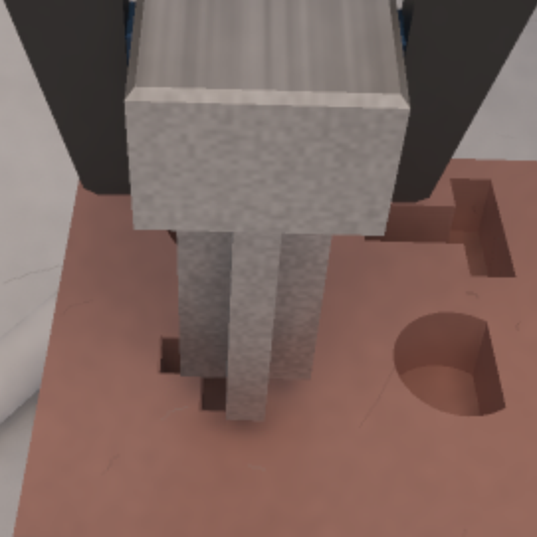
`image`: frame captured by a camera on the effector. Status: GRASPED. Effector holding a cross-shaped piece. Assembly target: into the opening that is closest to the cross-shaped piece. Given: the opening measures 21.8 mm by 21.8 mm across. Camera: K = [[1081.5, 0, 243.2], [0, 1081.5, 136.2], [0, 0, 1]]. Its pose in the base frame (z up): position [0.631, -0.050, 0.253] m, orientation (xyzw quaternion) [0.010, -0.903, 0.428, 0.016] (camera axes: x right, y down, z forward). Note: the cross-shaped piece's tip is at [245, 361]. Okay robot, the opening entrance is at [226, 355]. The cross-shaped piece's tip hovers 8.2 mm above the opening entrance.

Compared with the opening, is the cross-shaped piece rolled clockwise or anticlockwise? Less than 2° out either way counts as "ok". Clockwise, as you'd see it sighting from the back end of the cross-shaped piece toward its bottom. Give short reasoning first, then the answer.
Across its bottom, its midline runs from [181, 359] to [309, 363]
Matched to the opening, that would run from [181, 359] to [309, 363]
So it's rolled about 0°
=> ok
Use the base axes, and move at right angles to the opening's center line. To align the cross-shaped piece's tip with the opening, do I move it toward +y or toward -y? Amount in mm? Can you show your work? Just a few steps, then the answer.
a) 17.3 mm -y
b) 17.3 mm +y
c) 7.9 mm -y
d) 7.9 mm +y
Move to the right ≈ -3.1 mm, along [-1.00, 0.03, 0.00]
Move away from the viewer ≈ 7.8 mm, along [-0.03, -1.00, 0.00]
y: -3.1 × 0.03 + 7.8 × -1.0 = -7.9 mm
=> c
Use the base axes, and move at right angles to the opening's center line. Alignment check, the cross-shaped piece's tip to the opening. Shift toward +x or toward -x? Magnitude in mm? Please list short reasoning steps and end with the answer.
Move to the right ≈ -3.1 mm, along [-1.00, 0.03, 0.00]
Move away from the viewer ≈ 7.8 mm, along [-0.03, -1.00, 0.00]
x: -3.1 × -1.0 + 7.8 × -0.03 = 2.9 mm
=> 2.9 mm +x
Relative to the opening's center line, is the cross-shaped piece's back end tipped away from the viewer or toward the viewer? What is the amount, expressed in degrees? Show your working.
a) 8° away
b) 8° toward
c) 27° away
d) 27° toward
Bottom at [245, 361]
50 mm back along its center line: [258, 147]
If it were straight, that would be at [261, 107]
The difference has a component of 36.2 px toward the viewer
At about 5.03 px/mm, that's 36.2 / 5.03 = 7.2 mm
Its back end leans asin(7.2 / 50) = 8° that way, so its bottom points away from the viewer
=> b
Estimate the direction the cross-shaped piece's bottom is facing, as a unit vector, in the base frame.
[-0.01, -0.14, -0.99]
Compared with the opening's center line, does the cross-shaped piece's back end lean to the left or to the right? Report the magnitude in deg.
0°
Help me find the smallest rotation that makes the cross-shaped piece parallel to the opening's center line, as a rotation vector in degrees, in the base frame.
[8, 0, 0]
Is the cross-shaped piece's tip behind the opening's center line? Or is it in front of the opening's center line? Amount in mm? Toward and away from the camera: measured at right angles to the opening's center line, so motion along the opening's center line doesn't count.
7.8 mm in front
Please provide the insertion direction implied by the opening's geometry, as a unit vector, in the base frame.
[0.00, 0.00, -1.00]
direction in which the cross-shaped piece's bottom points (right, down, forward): [-0.03, 0.68, 0.74]
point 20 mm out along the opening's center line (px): [230, 271]
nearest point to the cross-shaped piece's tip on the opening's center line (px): [228, 322]
